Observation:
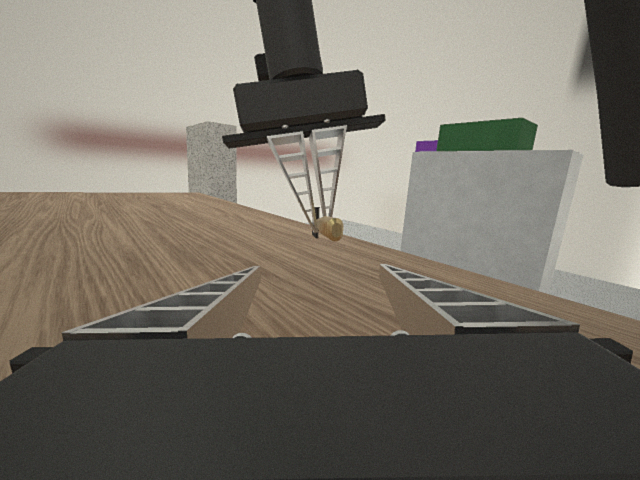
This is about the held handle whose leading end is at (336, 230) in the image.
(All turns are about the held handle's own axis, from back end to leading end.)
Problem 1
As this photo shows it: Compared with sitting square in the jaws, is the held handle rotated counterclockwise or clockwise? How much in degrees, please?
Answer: 11.9 deg clockwise
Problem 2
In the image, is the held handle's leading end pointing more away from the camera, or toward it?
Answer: toward
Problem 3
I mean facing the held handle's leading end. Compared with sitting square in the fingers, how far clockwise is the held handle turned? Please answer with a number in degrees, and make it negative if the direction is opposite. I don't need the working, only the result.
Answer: +11.9
